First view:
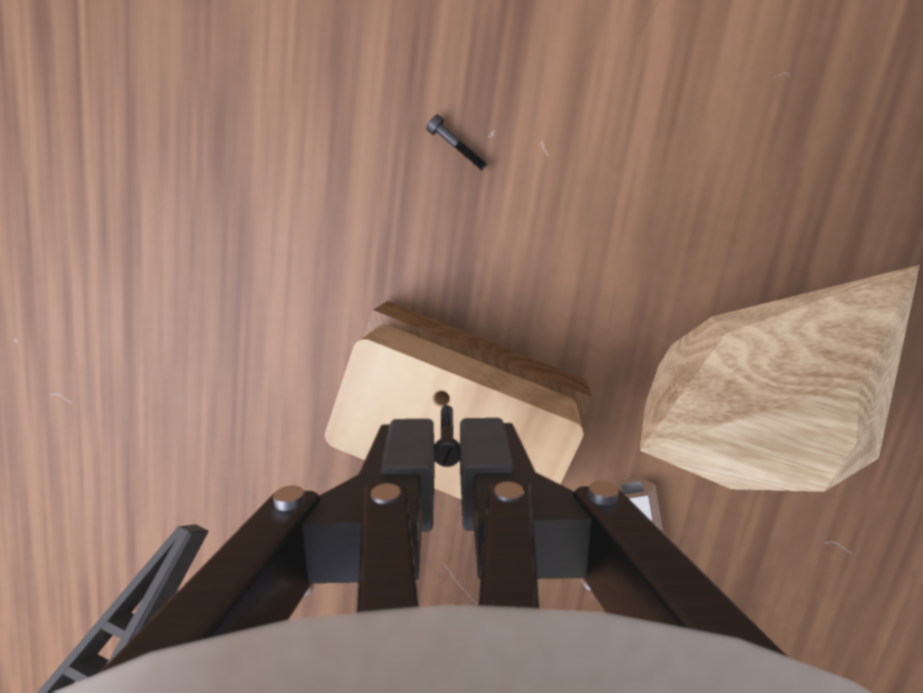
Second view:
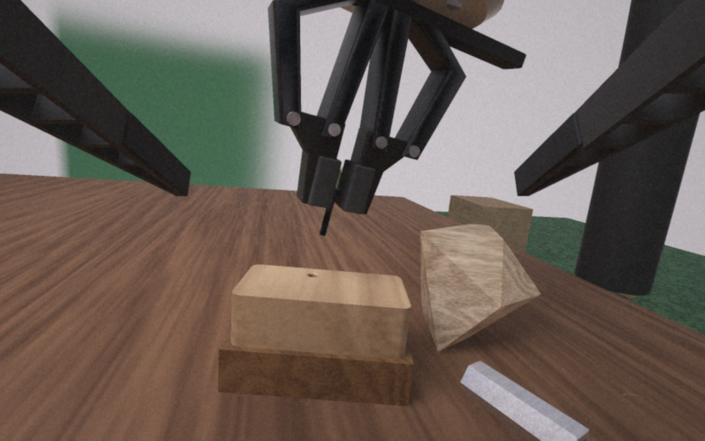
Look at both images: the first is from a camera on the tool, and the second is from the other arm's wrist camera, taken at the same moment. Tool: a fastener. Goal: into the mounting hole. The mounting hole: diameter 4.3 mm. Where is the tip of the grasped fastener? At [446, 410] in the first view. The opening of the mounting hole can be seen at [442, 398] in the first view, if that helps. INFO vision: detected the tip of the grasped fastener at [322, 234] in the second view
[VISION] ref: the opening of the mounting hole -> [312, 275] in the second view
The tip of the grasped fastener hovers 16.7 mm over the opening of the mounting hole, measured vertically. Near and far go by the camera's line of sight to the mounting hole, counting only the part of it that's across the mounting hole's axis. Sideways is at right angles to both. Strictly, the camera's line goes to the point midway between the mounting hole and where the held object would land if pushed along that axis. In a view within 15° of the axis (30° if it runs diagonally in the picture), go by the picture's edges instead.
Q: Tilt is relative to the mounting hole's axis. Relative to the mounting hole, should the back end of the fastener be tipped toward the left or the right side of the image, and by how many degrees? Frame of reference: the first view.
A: Toward the left side, 10 degrees

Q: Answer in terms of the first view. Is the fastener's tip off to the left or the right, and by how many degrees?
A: The left, 10°

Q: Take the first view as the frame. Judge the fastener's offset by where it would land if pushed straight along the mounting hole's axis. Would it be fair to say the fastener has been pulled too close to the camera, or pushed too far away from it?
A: pulled

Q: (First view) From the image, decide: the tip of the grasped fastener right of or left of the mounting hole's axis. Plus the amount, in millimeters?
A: Right, 2.3 mm
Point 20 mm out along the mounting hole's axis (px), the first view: [428, 427]
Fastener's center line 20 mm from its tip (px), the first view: [447, 454]
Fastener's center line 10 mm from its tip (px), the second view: [328, 212]
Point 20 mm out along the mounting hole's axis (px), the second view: [316, 229]
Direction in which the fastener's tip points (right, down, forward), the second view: [-0.26, 0.94, 0.24]
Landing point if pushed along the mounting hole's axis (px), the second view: [319, 272]
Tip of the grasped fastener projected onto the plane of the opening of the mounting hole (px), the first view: [456, 388]
